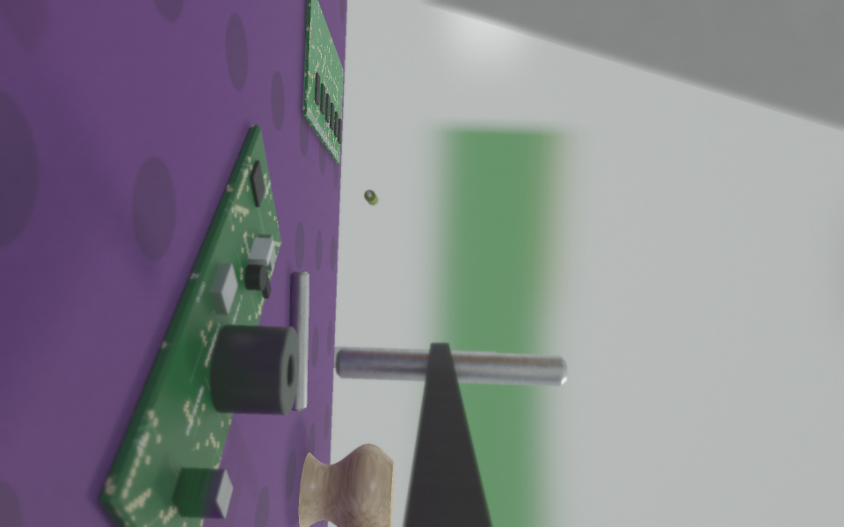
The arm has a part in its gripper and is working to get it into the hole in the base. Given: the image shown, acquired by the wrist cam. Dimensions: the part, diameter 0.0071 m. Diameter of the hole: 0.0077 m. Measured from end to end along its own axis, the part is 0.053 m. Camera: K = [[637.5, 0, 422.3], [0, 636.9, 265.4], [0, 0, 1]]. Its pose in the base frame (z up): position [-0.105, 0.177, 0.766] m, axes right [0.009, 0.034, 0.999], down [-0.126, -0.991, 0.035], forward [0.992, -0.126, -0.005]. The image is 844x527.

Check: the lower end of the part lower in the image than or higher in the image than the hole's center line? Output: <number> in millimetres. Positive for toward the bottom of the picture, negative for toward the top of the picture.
-2.2
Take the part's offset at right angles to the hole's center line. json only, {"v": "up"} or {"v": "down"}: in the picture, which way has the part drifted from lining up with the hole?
{"v": "up"}
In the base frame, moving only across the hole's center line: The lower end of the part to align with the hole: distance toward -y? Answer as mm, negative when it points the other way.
3.5
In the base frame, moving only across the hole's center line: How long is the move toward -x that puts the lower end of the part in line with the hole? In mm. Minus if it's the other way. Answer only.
-4.0
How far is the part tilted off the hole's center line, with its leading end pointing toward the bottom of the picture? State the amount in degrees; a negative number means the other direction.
0
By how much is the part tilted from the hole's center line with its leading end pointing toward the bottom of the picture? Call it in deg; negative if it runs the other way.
0
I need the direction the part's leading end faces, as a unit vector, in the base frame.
[0.00, 0.00, -1.00]
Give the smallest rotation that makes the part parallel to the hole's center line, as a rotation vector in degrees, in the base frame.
[0, 0, 0]
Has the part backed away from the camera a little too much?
No
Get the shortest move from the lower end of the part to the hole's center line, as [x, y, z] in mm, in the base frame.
[4.0, -3.5, 0.0]
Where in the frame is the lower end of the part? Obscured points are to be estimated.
[336, 362]
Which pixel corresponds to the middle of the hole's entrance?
[290, 370]
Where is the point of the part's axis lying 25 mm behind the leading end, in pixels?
[444, 366]
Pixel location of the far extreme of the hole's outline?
[294, 370]
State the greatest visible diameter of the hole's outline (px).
32
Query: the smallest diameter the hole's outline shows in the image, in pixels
6
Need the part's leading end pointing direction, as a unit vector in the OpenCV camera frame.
[-1.00, -0.03, 0.00]
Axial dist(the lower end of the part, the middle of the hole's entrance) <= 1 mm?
no
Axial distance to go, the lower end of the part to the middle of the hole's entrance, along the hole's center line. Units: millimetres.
11.6 mm
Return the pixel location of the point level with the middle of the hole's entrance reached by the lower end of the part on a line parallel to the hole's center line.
[287, 361]
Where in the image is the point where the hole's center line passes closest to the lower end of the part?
[339, 372]
